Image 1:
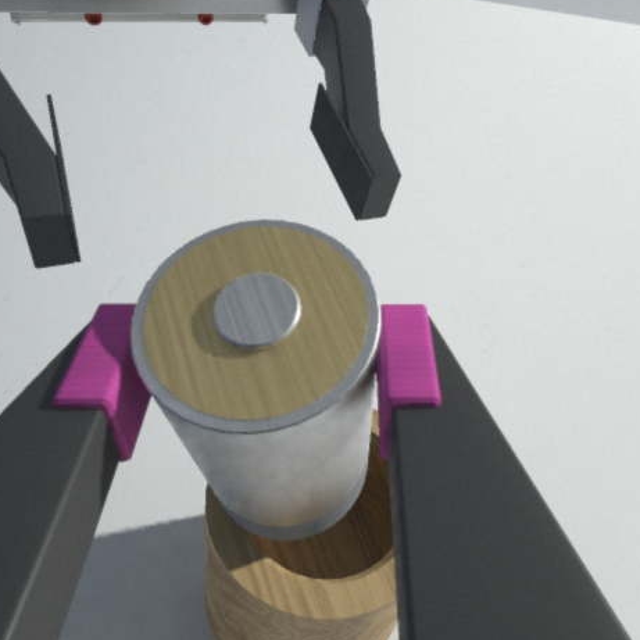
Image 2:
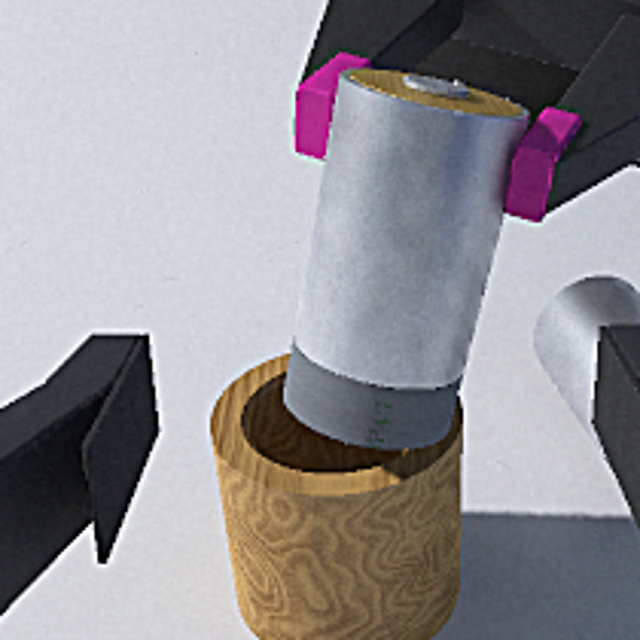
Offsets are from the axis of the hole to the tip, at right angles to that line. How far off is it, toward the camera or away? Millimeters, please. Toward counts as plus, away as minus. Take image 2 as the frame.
+7.1 mm
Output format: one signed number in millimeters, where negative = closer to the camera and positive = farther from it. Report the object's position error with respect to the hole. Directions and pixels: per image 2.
-7.1
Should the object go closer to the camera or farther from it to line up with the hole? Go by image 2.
Farther
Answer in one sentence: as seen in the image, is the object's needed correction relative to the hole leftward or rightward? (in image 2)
Its needed correction is leftward.
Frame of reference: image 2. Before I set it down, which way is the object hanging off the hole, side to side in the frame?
Right
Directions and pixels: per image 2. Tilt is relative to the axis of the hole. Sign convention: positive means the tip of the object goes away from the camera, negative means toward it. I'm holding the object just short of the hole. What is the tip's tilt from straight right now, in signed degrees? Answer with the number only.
-10
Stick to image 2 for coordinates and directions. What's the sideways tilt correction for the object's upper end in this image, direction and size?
Left, 14°
